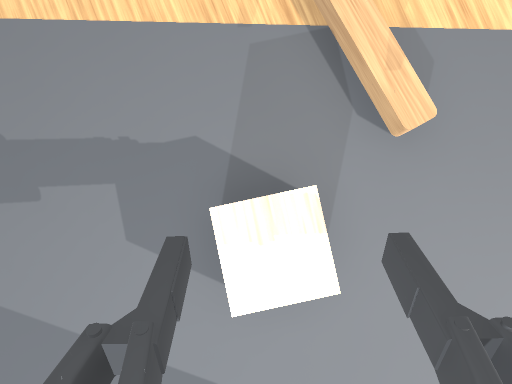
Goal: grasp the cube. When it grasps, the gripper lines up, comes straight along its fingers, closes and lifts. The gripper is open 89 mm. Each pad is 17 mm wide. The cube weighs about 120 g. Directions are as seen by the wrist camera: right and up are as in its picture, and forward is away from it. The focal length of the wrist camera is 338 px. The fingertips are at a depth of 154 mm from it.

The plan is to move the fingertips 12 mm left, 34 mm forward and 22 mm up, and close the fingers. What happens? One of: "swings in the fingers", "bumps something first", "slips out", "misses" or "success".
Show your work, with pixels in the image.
Open fingertips: (180, 201) and (339, 198)
Their height above the table: 49 mm
Way in: clear.
The fingers overlap it by 17 mm from their tips.
Width at the pads: 61 mm
Once gripped, the pads press on it about 5° from head-on.
Weight: about 120 g
Center of mass: (272, 244)
The pads can hold that.
Answer: success

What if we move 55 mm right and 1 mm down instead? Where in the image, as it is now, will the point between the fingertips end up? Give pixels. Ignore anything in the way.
(408, 251)

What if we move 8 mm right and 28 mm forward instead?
(298, 240)
